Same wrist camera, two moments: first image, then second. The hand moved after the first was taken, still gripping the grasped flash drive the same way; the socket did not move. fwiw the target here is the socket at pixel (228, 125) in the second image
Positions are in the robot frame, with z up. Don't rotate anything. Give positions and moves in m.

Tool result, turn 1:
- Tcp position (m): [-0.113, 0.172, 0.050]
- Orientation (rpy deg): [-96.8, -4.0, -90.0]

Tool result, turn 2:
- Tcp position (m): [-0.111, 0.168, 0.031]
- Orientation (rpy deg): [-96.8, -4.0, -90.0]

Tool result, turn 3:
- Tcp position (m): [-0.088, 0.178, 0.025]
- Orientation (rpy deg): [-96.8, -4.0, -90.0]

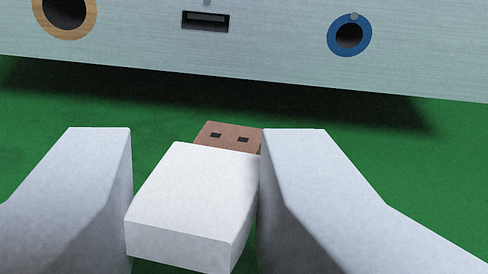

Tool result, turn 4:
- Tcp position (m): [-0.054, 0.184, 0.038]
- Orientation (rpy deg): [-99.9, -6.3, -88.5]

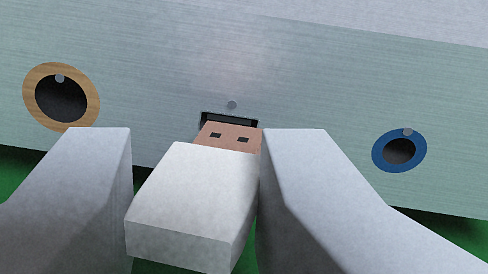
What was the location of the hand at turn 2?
[-0.111, 0.168, 0.031]
